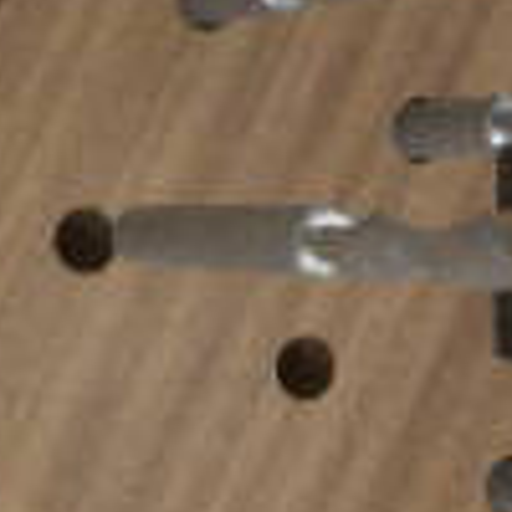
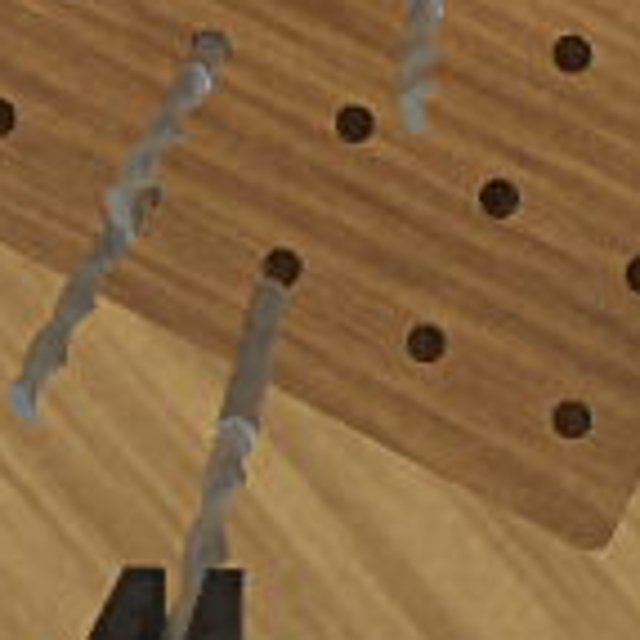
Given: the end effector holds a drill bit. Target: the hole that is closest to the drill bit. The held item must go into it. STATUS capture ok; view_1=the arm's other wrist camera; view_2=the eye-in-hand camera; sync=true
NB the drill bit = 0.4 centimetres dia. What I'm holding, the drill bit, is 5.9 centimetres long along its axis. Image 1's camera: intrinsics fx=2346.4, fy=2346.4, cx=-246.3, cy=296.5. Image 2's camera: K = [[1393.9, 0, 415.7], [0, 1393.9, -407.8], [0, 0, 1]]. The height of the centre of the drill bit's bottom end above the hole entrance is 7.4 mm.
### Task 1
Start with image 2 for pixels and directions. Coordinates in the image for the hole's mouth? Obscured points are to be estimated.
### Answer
x=282, y=267
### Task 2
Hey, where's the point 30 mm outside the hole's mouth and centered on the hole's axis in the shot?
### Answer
x=241, y=414
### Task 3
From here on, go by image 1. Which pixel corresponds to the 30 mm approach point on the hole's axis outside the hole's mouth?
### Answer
x=303, y=243
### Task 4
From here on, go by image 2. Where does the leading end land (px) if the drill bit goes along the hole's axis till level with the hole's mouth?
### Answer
x=278, y=263
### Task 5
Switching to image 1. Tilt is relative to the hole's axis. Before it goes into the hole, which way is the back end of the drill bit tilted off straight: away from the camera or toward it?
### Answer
The back end is tilted 2° toward the camera.
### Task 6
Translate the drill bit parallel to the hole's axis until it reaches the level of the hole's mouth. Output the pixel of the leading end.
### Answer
x=92, y=234
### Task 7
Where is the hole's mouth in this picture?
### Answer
x=85, y=240
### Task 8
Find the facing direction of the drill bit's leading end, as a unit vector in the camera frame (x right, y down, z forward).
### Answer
[-0.24, -0.04, 0.97]
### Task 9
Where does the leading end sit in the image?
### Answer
x=139, y=234
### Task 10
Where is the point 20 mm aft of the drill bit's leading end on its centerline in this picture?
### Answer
x=278, y=240
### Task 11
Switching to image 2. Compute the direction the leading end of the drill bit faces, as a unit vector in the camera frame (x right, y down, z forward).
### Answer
[0.02, -0.03, 1.00]
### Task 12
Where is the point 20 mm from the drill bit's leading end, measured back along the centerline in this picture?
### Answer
x=243, y=401
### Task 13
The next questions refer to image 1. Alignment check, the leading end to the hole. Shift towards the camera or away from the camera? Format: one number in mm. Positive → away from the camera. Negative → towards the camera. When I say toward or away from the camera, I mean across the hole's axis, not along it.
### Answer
-0.5
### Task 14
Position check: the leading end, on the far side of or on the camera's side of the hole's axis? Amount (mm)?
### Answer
0.5 mm to the far side
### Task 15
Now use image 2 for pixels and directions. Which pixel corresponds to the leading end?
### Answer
x=269, y=294
